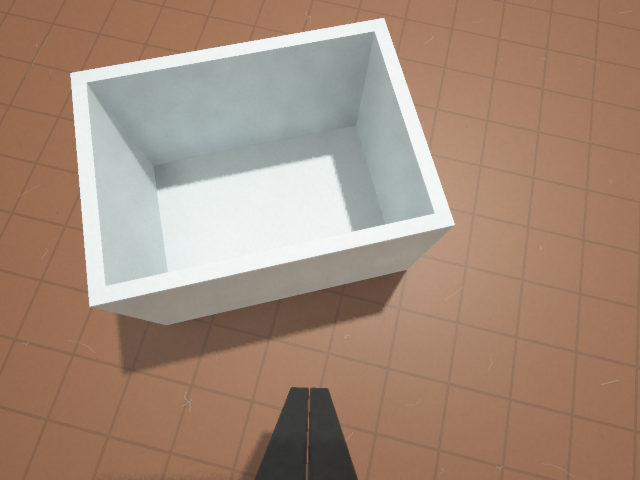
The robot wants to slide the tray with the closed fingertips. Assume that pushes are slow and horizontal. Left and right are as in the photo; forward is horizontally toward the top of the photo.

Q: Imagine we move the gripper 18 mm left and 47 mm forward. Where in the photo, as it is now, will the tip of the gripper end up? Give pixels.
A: (243, 210)

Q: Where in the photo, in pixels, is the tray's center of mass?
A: (266, 192)

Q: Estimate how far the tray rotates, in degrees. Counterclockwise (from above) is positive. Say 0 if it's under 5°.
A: -11

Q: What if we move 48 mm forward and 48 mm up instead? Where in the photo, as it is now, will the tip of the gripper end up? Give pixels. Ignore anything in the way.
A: (310, 95)

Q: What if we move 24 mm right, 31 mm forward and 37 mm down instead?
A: (382, 292)
